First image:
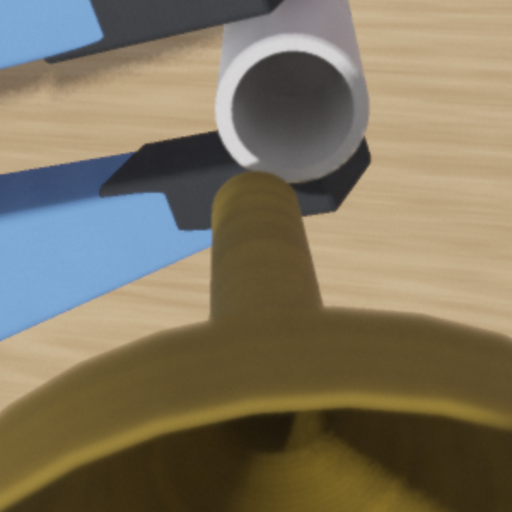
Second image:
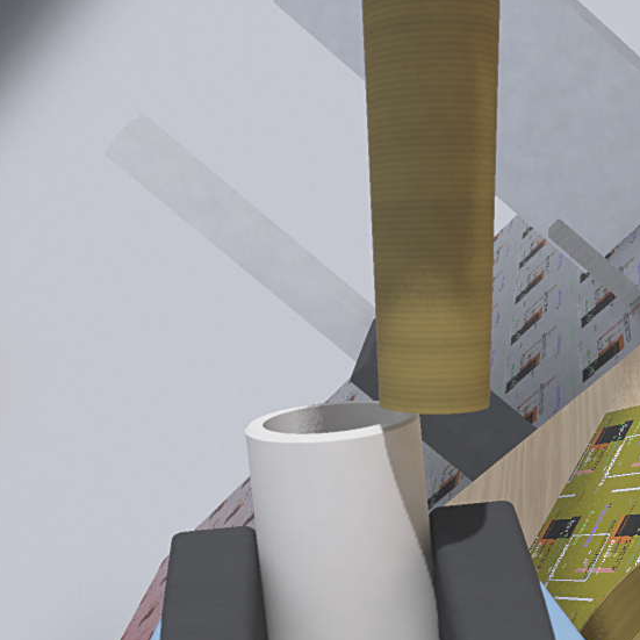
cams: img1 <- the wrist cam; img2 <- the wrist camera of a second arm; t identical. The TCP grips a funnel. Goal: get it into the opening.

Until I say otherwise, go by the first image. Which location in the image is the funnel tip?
(255, 211)

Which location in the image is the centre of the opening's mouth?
(292, 110)

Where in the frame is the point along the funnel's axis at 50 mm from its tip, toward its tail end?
(281, 447)

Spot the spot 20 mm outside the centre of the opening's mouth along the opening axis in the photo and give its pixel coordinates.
(295, 168)

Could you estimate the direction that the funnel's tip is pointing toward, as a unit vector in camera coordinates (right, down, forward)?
[-0.04, -0.49, 0.87]

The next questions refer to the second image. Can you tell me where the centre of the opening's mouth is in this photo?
(331, 417)

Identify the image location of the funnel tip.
(434, 404)

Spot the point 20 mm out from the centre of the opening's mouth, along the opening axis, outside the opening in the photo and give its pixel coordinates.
(312, 226)

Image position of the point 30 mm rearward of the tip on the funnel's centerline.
(431, 89)

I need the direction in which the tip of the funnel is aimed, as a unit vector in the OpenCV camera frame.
[0.02, 1.00, 0.07]

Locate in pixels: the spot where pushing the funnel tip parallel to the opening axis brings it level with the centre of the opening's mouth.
(435, 423)

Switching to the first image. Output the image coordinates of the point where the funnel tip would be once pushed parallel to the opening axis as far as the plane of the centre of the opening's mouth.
(255, 205)

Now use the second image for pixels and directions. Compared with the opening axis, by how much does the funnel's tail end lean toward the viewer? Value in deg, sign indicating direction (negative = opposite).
-2

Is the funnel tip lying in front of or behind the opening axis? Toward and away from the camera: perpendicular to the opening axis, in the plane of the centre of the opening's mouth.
In front

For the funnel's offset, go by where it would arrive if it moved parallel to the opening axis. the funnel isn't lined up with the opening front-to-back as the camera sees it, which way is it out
forward, toward the camera
